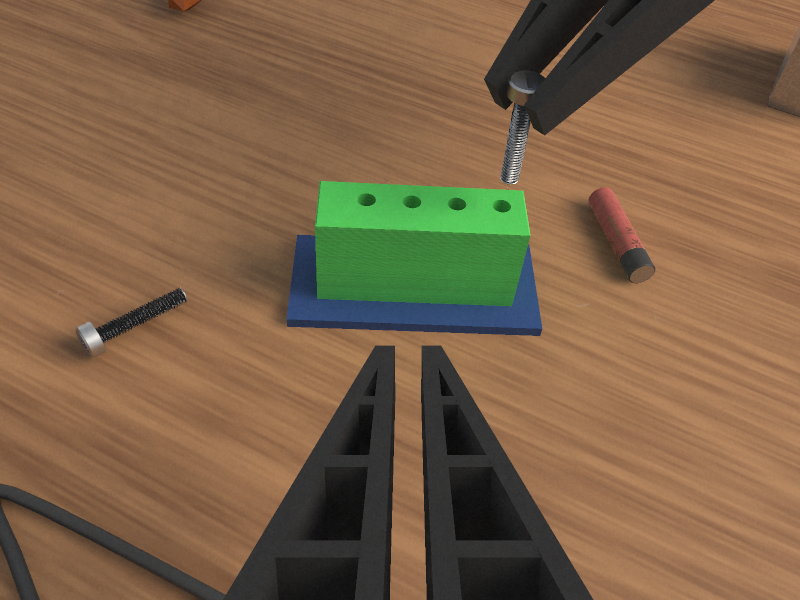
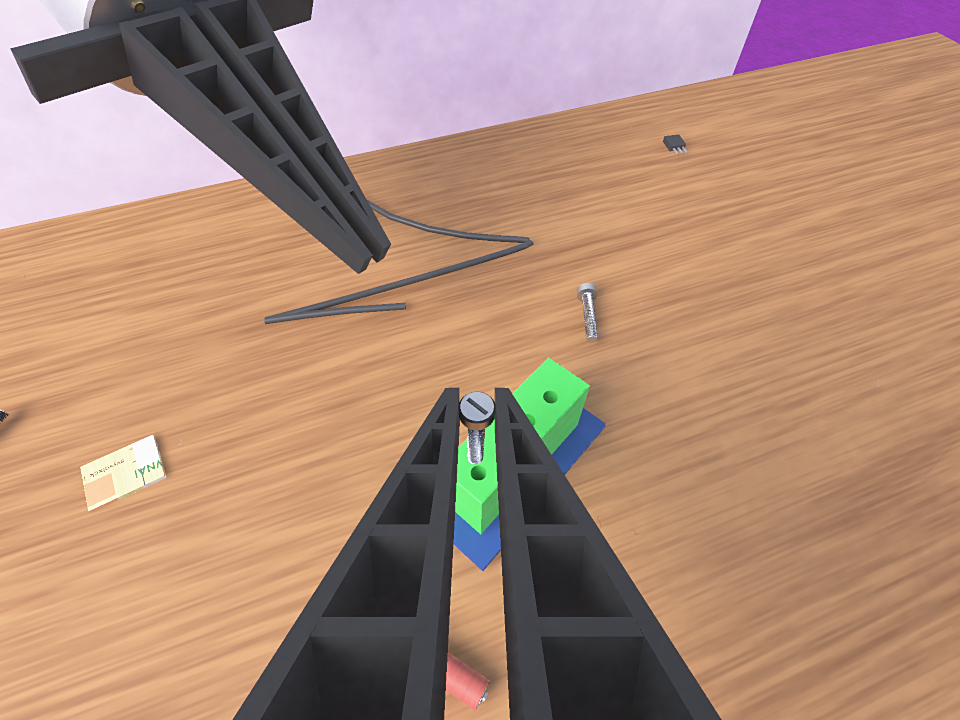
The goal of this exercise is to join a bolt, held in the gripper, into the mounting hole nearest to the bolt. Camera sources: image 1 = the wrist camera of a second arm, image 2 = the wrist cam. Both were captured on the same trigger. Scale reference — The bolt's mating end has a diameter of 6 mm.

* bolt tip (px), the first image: [509, 179]
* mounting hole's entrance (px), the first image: [501, 206]
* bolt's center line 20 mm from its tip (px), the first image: [519, 126]
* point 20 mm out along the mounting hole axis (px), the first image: [511, 158]
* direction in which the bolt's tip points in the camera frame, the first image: [-0.06, 0.66, 0.75]
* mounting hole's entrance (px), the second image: [478, 472]
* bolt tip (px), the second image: [475, 457]
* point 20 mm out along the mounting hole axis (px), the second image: [478, 449]
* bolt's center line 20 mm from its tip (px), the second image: [476, 430]
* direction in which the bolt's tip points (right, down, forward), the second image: [-0.02, 0.59, 0.81]
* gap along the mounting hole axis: 12.5 mm
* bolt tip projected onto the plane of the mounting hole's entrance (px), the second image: [475, 471]
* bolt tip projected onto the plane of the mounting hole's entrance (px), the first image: [502, 208]
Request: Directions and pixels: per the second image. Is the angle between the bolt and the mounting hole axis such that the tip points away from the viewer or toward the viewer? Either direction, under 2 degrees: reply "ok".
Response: ok
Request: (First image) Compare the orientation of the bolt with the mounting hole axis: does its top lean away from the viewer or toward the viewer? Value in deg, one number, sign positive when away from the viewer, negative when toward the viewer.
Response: 0
